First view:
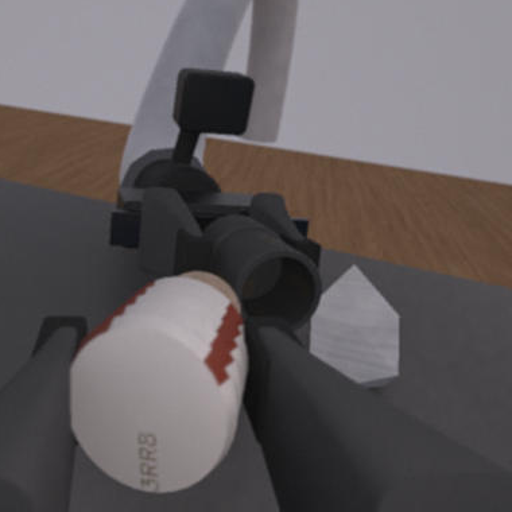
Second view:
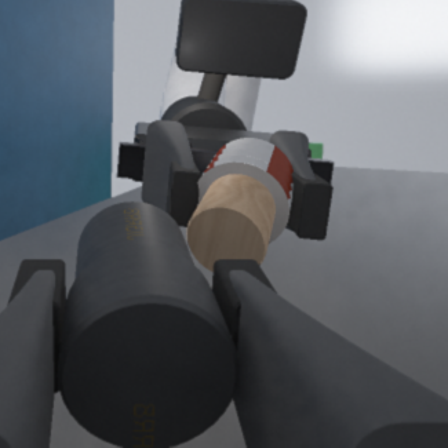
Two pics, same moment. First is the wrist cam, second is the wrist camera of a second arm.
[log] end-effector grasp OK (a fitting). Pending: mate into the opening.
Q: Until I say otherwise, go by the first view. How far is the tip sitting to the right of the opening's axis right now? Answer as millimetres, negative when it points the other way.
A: -28
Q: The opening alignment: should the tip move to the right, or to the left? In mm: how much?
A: right, 28 mm
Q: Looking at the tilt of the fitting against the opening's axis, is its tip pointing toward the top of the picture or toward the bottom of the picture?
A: down
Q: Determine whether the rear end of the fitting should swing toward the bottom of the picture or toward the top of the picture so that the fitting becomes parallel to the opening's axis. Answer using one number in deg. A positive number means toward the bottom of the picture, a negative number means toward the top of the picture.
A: 5
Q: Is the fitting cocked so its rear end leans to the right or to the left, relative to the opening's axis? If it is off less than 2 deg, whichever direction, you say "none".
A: left
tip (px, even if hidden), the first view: (200, 310)
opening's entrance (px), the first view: (279, 293)
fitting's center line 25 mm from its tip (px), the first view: (181, 341)
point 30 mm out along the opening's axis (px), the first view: (329, 337)
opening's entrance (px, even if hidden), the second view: (131, 251)
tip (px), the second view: (224, 242)
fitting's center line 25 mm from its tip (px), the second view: (238, 207)
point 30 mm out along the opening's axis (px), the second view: (125, 207)
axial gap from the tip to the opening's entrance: 9 mm
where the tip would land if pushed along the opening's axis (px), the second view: (233, 258)
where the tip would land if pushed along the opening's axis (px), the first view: (192, 297)
